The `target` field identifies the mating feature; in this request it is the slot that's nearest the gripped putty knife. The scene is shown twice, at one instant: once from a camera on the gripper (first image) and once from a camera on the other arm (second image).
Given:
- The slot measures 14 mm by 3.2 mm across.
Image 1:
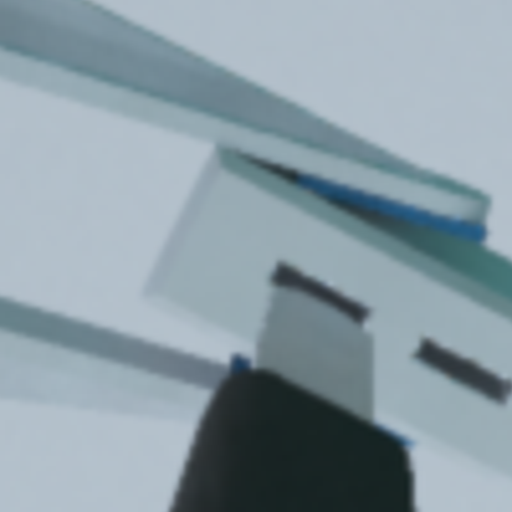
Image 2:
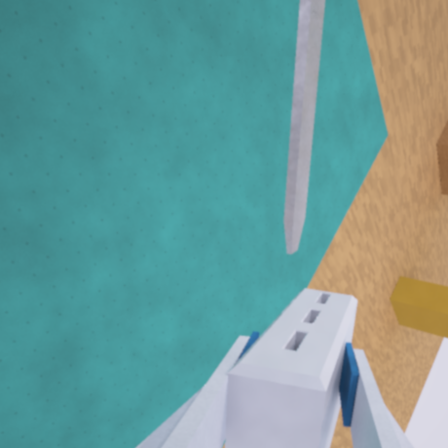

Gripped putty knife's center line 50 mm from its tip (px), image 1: (310, 398)
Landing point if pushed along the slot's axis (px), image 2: (285, 338)
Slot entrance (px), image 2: (296, 339)
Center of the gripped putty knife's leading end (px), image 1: (321, 306)

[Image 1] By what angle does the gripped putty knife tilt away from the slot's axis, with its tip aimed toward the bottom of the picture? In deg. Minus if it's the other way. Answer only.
0.0
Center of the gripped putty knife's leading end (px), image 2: (292, 251)
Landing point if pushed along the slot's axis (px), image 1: (325, 274)
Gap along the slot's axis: 24 mm
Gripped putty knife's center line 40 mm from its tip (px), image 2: (308, 63)
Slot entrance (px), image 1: (320, 296)
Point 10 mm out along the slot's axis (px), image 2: (299, 304)

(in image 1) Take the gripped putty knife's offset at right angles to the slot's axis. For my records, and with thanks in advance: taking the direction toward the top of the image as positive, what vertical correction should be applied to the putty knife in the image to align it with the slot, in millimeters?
-3 mm

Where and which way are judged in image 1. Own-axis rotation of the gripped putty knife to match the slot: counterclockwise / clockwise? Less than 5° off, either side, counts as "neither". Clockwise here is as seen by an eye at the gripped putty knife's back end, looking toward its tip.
neither
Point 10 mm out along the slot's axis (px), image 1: (319, 310)
